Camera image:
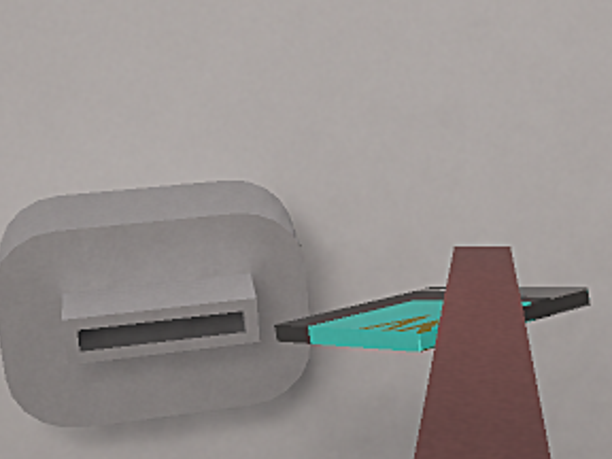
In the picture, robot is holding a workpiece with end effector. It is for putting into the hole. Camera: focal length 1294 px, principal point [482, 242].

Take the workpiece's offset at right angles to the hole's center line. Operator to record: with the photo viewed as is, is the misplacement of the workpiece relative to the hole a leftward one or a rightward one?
Rightward
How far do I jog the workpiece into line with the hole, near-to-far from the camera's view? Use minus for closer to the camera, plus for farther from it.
+15.5 mm
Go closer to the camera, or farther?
Farther.
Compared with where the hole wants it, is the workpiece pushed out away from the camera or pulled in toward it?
Pulled in
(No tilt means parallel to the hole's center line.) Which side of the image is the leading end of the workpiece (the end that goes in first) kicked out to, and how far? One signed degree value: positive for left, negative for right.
25°
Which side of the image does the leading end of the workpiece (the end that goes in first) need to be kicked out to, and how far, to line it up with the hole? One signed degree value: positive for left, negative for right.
-25°
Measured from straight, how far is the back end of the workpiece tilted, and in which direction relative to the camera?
18°, toward the camera
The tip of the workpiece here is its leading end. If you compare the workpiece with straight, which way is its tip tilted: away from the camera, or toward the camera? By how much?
Away from the camera, 18 degrees
